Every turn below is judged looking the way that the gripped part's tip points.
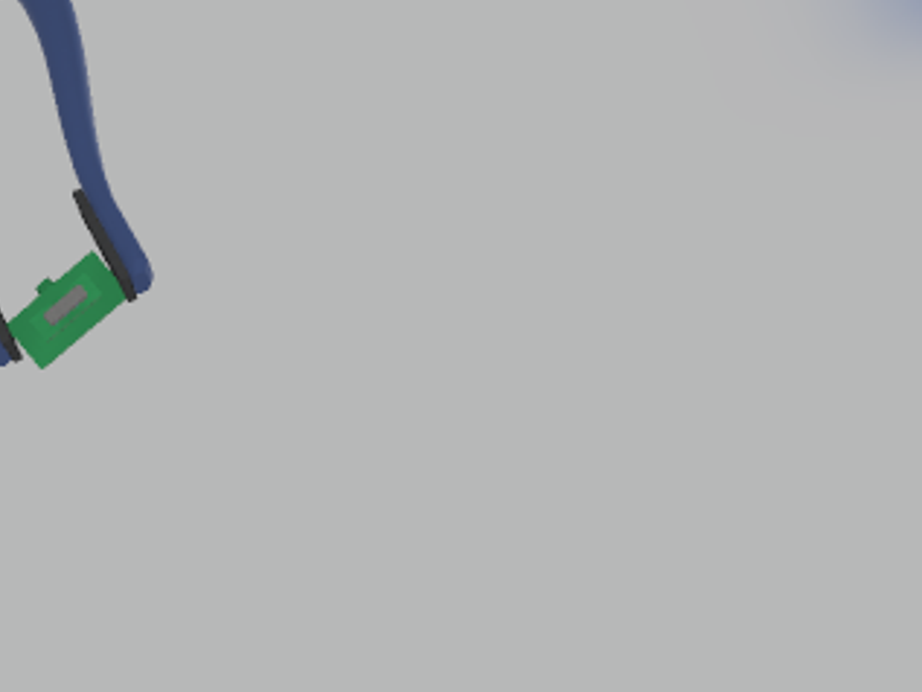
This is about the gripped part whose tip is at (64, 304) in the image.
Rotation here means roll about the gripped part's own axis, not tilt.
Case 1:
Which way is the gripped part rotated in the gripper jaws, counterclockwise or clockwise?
clockwise
